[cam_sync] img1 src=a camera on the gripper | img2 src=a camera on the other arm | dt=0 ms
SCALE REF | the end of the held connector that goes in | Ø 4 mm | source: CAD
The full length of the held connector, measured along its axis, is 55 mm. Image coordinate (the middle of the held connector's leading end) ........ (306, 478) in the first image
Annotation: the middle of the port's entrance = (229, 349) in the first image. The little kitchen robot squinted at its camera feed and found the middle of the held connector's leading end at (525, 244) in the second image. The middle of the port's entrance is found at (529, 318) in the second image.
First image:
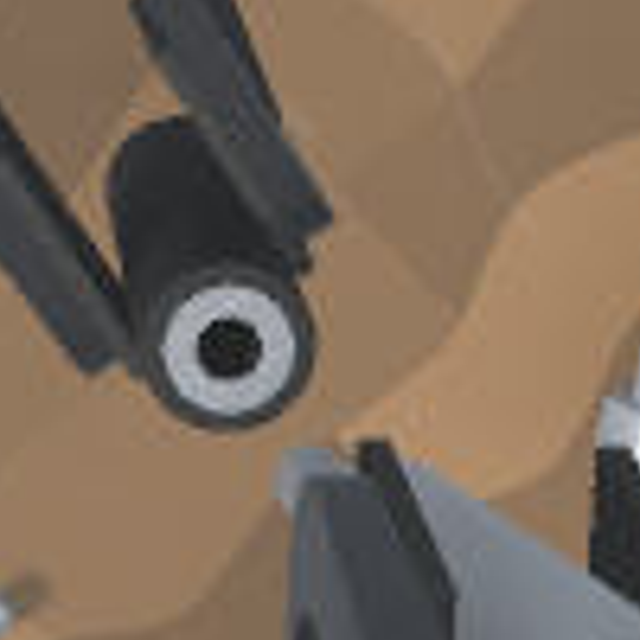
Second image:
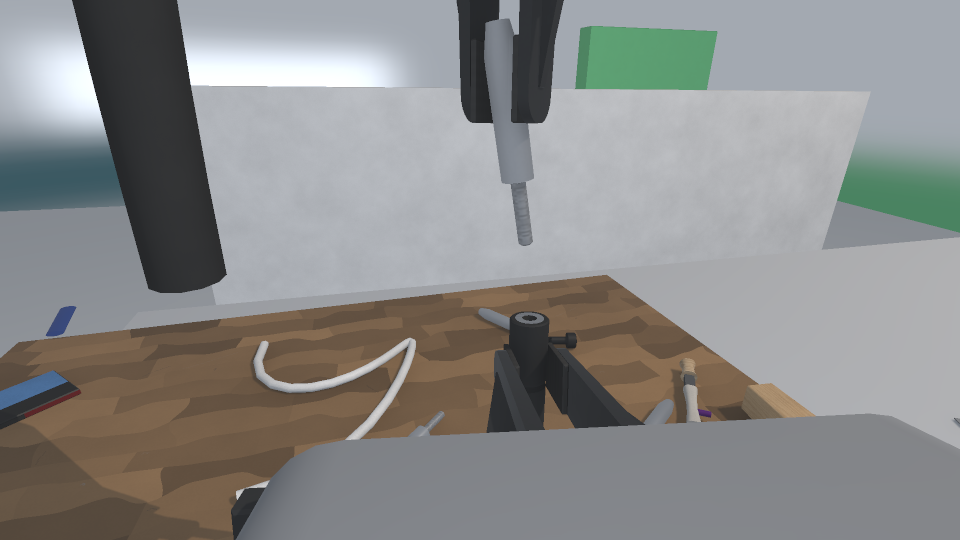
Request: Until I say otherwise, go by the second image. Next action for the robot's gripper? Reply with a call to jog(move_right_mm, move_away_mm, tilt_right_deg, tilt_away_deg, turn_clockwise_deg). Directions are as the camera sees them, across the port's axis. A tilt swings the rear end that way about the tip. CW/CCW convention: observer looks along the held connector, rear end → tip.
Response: jog(1.9, -1.9, 9, 6, 0)
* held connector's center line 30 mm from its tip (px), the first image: (450, 593)
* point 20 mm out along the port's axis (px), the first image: (261, 453)
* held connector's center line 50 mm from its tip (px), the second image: (500, 46)
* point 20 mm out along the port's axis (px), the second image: (532, 249)
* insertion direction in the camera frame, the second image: [-0.01, 0.96, 0.29]
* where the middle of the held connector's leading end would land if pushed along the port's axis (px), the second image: (523, 315)
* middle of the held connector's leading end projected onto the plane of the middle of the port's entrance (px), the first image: (267, 365)
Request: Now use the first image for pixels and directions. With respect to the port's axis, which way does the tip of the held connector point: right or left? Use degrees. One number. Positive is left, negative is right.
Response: 9
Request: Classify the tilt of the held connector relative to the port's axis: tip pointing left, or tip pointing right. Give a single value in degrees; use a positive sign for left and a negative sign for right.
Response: 9
